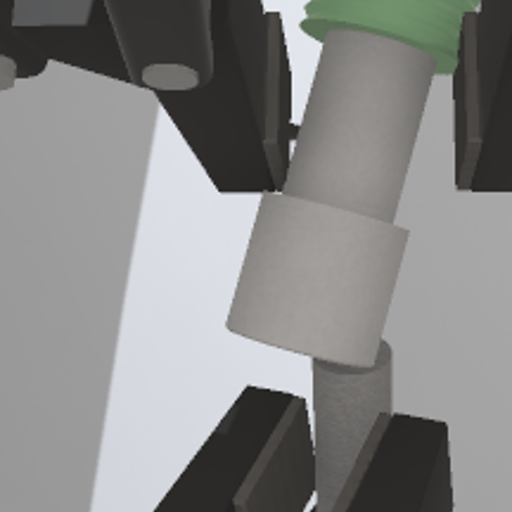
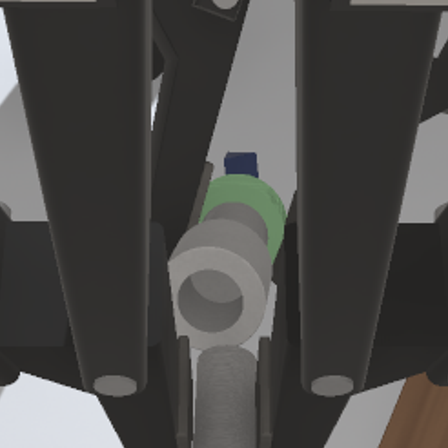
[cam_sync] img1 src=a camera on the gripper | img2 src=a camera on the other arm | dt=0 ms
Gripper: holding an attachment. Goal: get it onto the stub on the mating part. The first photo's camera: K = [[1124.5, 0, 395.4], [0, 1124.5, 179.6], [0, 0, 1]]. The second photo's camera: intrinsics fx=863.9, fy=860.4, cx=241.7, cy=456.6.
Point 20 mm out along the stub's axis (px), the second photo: (230, 269)
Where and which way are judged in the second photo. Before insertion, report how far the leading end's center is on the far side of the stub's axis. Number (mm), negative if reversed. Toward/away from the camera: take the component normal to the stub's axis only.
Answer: -9
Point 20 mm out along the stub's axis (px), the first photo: (350, 206)
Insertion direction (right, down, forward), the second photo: [-0.02, 0.88, -0.47]
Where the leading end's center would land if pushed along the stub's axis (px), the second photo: (209, 329)
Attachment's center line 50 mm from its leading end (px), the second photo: (240, 218)
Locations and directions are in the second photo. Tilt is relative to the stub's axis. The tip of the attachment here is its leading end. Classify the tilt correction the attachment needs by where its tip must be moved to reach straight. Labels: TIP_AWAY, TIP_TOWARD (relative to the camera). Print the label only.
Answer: TIP_AWAY
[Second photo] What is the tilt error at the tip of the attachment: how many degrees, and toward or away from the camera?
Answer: 31° toward the camera
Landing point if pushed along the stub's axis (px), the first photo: (300, 387)
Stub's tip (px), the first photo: (352, 352)
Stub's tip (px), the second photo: (227, 362)
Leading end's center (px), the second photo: (210, 301)
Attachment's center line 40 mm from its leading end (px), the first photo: (389, 20)
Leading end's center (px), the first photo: (299, 347)
